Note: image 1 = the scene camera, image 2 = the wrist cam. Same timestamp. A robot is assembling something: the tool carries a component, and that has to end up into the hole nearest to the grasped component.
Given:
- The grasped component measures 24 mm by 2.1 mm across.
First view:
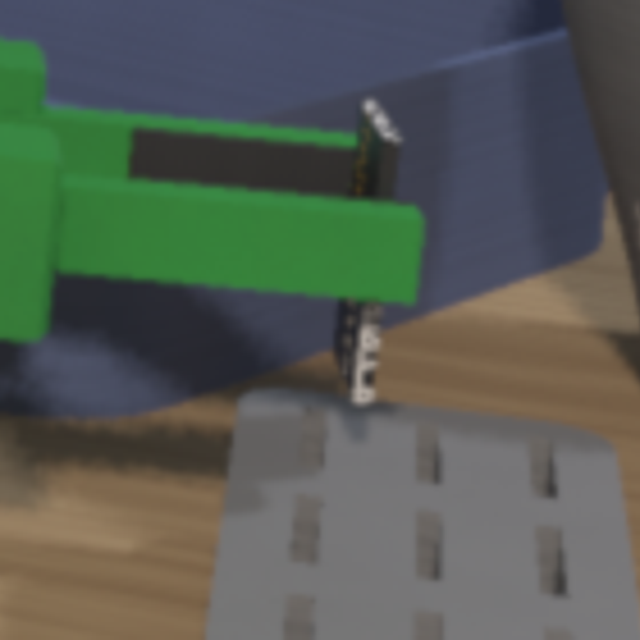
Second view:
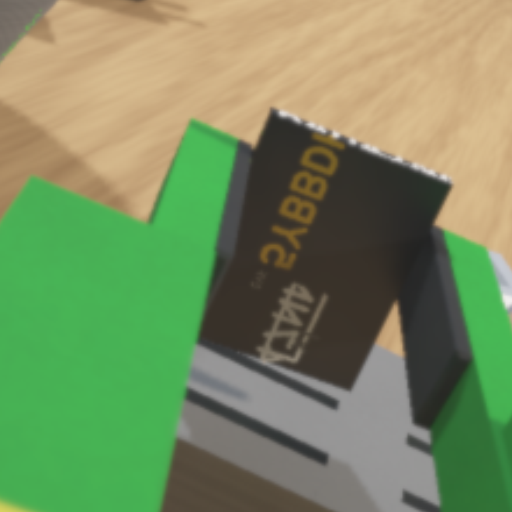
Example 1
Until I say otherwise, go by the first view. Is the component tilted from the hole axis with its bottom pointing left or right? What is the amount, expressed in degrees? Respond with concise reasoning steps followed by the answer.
Bottom at [351, 379]
30 mm back along its center line: [378, 135]
If it were straight, that would be at [376, 138]
The difference has a component of 1.6 px right
At about 8.29 px/mm, that's 1.6 / 8.29 = 0.2 mm
Its rear end leans asin(0.2 / 30) = 0° that way
Answer: 0°

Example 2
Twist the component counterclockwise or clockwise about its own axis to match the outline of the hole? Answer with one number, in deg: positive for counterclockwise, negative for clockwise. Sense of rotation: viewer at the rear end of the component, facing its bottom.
-7

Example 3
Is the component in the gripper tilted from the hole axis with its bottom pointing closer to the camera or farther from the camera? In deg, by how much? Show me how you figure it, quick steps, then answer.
If it were straight, the component would be seen about 74° from end-on
It's seen about 77° from end-on
Its rear end leans 77 - 74 = 3° farther from the camera, so its bottom points closer to the camera
Answer: 3° closer

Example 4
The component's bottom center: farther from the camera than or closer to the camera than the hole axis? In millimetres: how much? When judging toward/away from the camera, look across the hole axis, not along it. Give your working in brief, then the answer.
The first view: bottom at [351, 379], hole at [313, 437]
The second view: bottom at [266, 358], hole at [242, 419]
Let g be the gap along the axis, d the offset away from the first view's camera, and s the offset to the right in the first view
s ≈ 3.8 mm
In the first view it looks 7.4 mm out along the axis: 0.96 g + 0.28 d = 7.4
In the second view it looks -1.0 mm across the axis (right is positive): -1.0 d - 0.07 s = -1.0
Solving: g = 7.5 mm, d = 0.7 mm
Answer: 0.7 mm farther

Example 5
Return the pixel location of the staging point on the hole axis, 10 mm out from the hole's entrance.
[321, 357]

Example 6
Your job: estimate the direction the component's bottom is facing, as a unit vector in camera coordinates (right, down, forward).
[-0.11, 0.99, 0.03]

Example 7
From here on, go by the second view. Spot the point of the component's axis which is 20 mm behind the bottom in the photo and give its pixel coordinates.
[324, 229]

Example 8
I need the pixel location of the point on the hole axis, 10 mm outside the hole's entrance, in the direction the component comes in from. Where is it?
[273, 359]

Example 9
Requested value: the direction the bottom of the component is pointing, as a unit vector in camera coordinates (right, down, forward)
[-0.39, 0.85, 0.35]

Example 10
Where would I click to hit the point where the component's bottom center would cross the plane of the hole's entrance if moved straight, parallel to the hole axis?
[243, 402]

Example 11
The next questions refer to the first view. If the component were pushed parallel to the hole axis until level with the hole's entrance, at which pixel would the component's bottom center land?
[344, 439]
